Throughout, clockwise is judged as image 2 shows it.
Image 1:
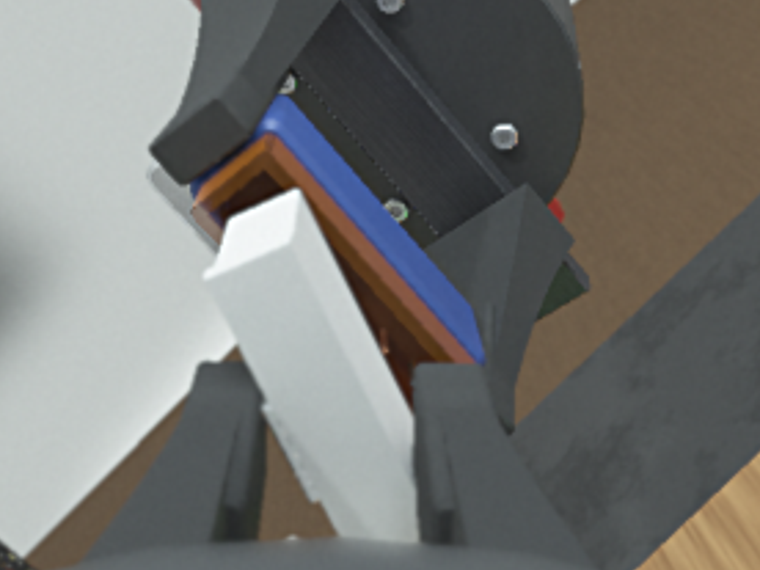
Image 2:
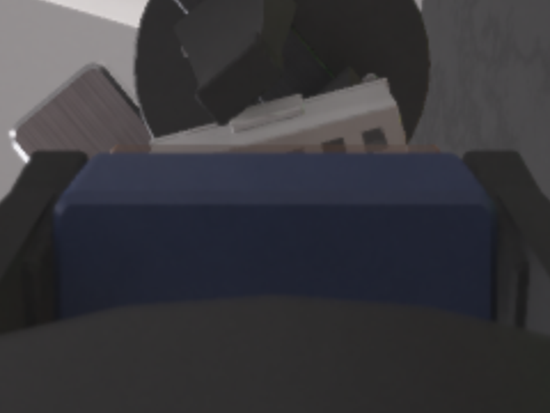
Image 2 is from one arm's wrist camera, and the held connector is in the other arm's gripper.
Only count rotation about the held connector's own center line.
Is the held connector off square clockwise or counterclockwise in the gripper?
clockwise
